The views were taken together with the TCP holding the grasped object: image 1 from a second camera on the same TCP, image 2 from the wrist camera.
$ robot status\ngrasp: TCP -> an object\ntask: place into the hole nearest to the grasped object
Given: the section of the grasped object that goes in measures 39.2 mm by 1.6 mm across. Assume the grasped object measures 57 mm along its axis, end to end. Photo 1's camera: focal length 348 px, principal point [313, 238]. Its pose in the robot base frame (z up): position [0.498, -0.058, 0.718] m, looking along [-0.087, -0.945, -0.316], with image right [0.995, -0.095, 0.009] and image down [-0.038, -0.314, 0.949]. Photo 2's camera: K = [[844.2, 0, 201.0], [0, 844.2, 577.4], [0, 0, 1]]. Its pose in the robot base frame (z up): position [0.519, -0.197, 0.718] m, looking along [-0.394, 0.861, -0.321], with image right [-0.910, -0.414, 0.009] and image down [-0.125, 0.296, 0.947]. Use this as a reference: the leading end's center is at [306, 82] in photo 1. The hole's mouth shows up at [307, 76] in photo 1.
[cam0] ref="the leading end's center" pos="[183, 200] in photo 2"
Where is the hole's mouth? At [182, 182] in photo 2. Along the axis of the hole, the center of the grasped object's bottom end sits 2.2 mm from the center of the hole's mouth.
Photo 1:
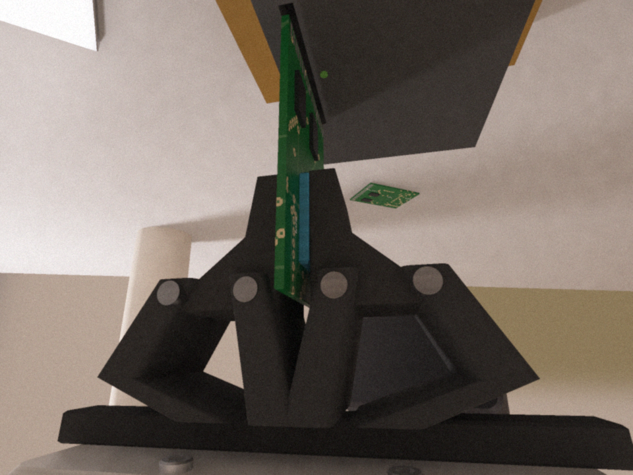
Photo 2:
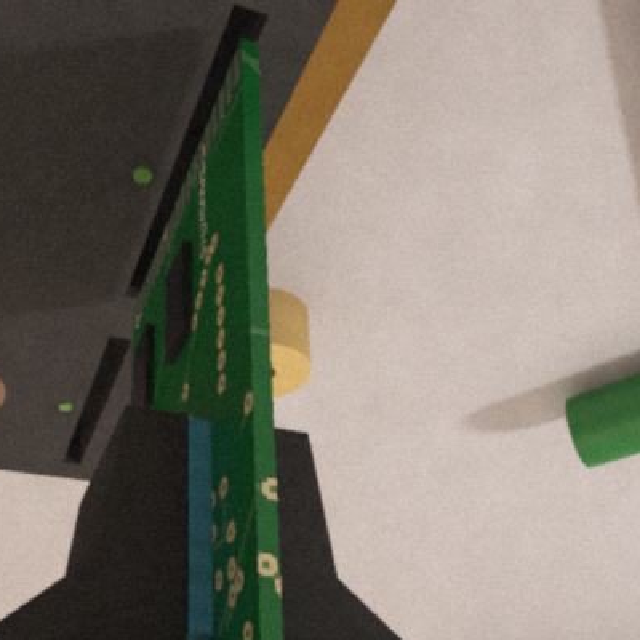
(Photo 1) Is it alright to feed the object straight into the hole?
Yes. It's lined up and straight, so guide it straight in.
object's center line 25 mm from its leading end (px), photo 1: [306, 168]
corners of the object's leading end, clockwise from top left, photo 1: [281, 15], [289, 14], [323, 127], [318, 128]
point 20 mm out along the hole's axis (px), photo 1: [307, 142]
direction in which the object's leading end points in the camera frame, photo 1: [-0.01, -0.95, 0.32]
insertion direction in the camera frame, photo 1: [-0.01, -0.95, 0.32]
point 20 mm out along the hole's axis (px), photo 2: [183, 342]
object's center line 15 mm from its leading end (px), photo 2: [184, 320]
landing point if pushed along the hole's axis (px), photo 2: [183, 184]
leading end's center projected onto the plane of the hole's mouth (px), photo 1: [306, 76]
